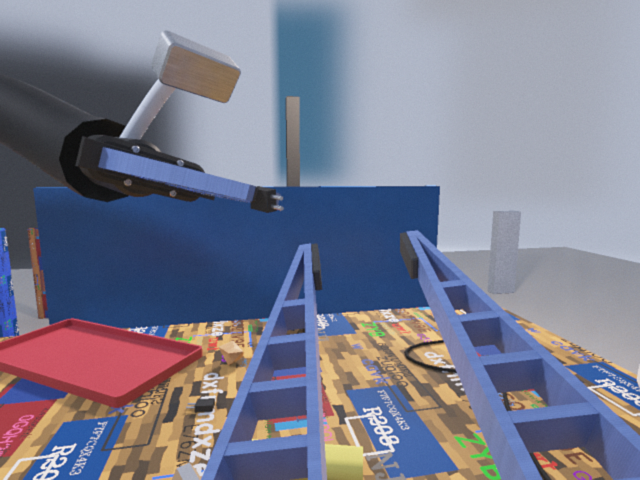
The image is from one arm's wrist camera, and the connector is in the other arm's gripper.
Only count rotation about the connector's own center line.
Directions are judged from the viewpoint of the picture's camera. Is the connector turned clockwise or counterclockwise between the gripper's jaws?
Counterclockwise
